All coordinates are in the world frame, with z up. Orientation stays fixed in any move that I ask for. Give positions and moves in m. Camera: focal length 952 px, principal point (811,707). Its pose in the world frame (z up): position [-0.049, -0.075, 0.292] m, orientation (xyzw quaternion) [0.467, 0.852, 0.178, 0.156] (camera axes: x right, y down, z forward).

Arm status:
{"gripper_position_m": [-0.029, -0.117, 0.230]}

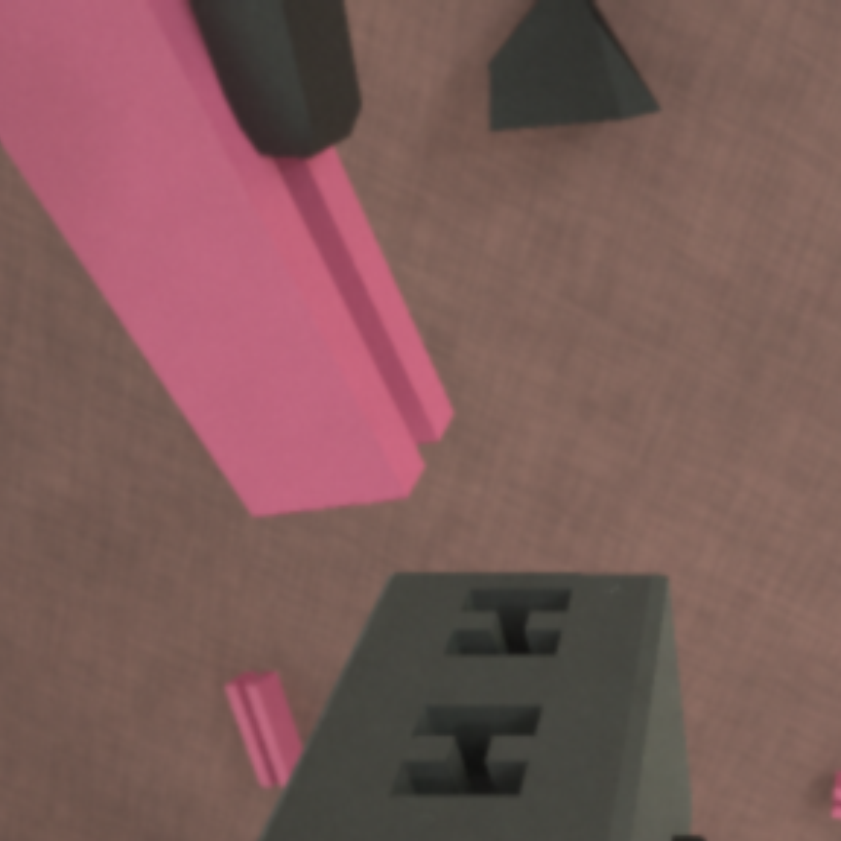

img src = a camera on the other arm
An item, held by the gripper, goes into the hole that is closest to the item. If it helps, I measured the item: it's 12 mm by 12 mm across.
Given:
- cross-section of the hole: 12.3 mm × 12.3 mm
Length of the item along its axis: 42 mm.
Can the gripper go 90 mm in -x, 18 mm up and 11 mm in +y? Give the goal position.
[-0.119, -0.106, 0.248]
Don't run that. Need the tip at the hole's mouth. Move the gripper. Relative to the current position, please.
[0.026, 0.015, -0.009]
